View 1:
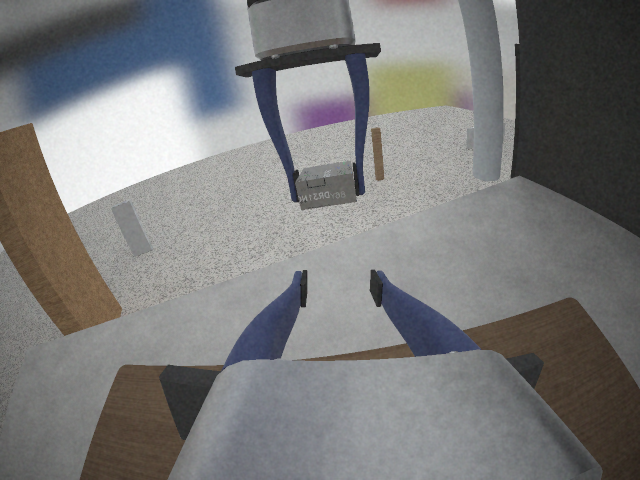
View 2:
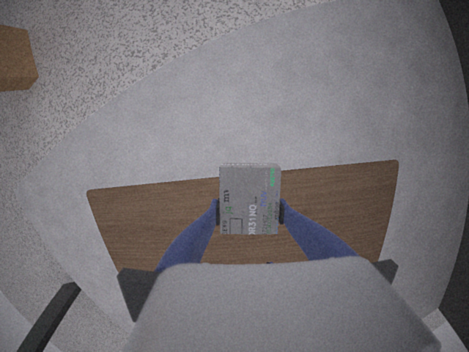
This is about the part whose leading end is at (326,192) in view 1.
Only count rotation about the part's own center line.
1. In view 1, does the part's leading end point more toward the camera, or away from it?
toward
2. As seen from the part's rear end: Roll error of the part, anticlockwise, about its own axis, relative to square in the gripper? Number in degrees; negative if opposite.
-2
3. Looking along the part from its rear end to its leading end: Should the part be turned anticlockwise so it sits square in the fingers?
yes
